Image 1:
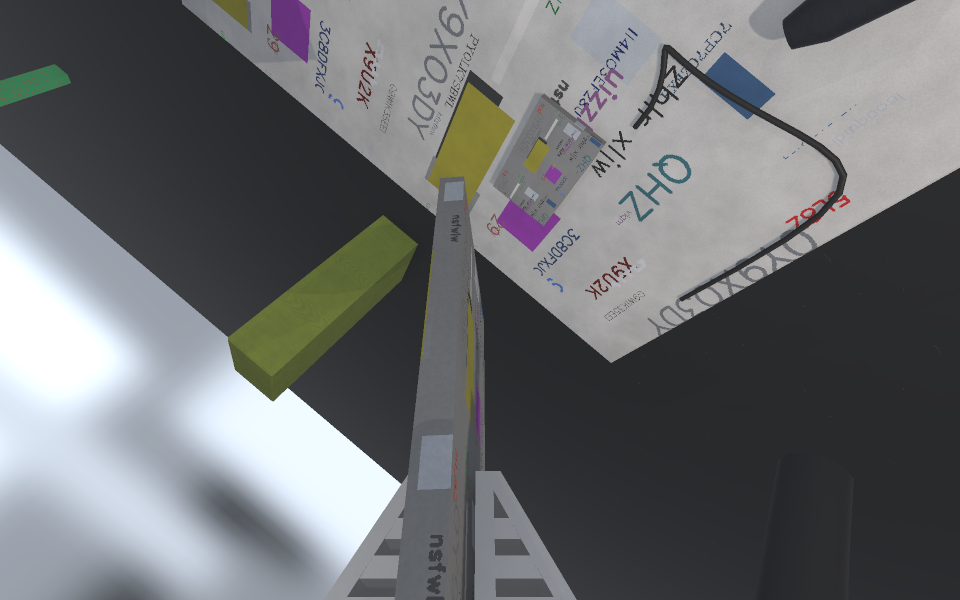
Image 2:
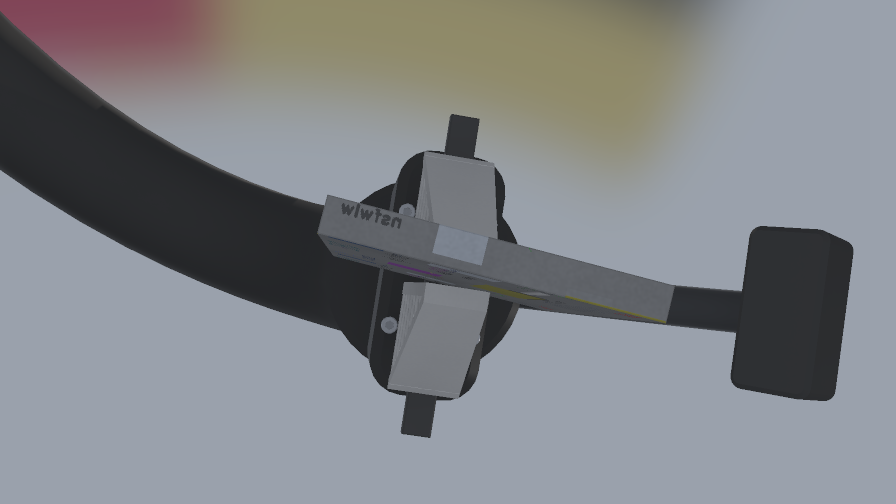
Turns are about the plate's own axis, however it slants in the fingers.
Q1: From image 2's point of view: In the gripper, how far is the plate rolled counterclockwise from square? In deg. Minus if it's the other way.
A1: -5

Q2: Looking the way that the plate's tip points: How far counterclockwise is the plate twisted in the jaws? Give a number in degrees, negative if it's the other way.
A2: 5
